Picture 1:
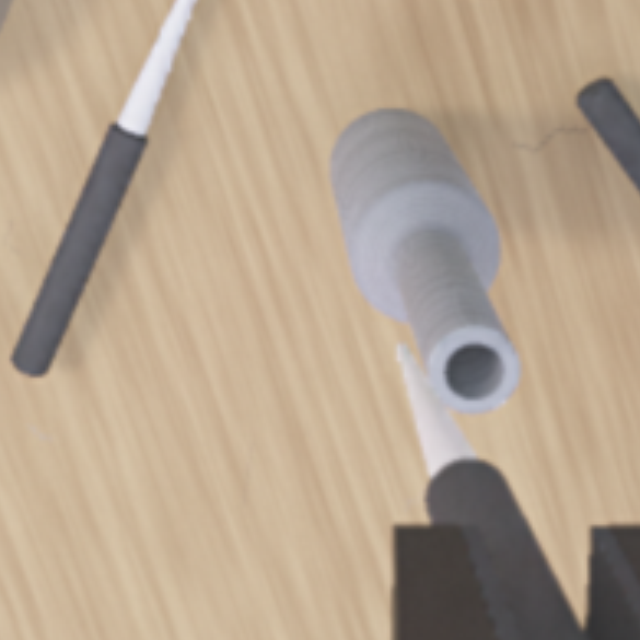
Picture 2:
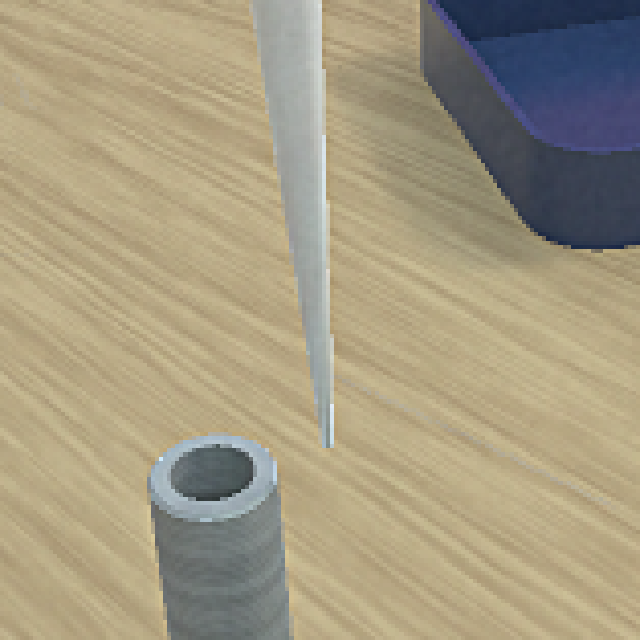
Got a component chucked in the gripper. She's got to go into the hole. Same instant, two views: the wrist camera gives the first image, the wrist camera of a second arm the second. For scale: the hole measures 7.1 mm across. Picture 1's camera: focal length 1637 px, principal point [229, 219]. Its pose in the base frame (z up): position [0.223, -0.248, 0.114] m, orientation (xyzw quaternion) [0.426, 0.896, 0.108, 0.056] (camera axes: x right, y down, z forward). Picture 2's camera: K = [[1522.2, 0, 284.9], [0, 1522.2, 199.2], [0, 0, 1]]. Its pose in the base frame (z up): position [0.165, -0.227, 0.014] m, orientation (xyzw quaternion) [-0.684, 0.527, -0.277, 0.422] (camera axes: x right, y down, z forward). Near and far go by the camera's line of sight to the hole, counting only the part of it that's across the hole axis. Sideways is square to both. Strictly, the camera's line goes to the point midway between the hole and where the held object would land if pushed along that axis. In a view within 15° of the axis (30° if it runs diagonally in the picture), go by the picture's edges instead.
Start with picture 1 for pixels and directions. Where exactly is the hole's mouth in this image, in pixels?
[474, 371]
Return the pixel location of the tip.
[401, 346]
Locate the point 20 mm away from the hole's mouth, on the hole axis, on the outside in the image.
[500, 435]
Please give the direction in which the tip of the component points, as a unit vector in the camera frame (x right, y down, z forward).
[-0.03, -0.22, 0.98]
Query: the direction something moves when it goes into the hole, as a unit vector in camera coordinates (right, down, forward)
[0.01, -0.24, 0.97]
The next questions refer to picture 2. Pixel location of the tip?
[327, 444]
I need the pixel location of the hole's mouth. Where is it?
[212, 472]
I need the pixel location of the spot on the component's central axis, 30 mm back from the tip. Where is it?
[297, 121]
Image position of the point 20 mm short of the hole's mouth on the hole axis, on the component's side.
[188, 267]
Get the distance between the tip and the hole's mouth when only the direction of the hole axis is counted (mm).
3 mm
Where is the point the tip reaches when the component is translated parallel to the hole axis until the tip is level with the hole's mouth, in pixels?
[329, 468]
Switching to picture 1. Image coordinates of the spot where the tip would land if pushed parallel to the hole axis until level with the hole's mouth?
[399, 340]
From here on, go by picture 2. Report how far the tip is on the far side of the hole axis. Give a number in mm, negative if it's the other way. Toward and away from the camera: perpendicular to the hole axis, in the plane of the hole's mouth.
-1
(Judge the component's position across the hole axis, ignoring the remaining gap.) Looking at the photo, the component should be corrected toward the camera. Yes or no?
No
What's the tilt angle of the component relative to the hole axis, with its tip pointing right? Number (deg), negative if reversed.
1
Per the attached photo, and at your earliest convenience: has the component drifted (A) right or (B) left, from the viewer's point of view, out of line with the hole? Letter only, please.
A
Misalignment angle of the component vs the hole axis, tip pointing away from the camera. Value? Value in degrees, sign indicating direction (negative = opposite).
2
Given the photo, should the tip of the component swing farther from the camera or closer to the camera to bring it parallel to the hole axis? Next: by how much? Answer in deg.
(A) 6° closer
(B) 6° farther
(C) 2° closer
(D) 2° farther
C
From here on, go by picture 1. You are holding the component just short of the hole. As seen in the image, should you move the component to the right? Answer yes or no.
Yes
